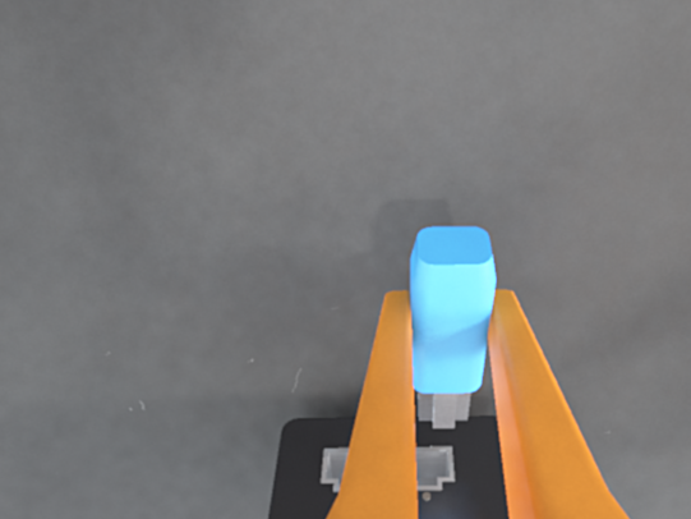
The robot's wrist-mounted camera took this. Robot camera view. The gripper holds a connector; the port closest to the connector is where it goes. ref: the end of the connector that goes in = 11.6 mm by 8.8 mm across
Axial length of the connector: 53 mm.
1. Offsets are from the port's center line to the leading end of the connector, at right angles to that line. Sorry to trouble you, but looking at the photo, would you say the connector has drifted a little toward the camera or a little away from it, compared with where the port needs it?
away

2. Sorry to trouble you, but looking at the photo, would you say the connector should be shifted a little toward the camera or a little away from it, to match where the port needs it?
toward

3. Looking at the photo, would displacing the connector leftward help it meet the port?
Yes
